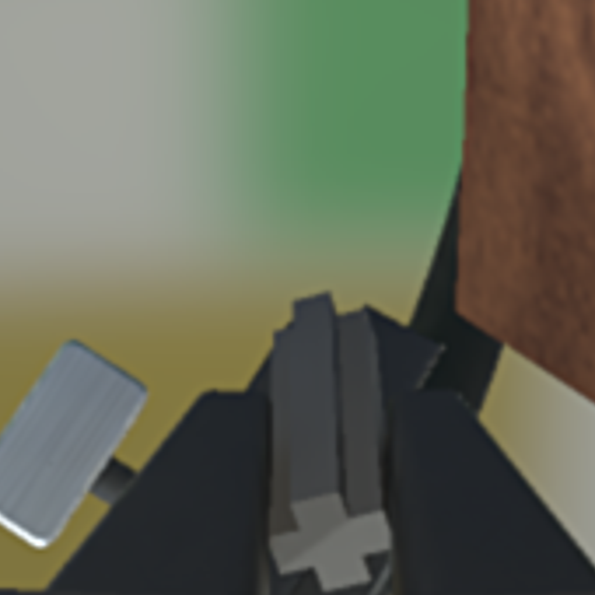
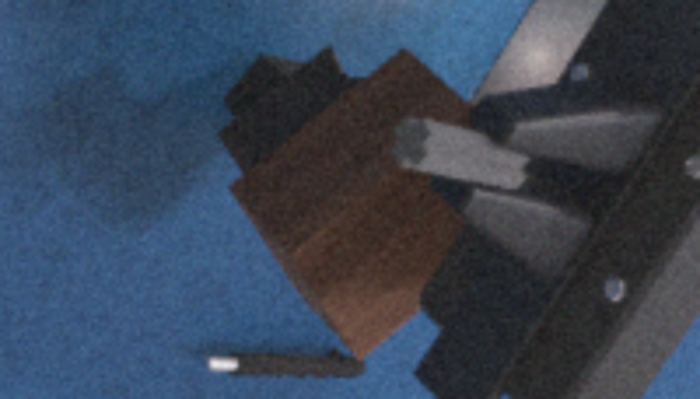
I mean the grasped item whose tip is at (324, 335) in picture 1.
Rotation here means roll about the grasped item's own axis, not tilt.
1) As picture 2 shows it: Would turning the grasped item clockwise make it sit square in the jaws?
no
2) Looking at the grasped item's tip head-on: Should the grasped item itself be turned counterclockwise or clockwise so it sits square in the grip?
counterclockwise
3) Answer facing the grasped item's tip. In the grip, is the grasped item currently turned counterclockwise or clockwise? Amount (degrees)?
clockwise, 16°
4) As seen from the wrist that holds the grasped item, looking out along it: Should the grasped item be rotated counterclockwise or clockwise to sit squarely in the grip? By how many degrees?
clockwise, 16°
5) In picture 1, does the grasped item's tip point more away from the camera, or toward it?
away
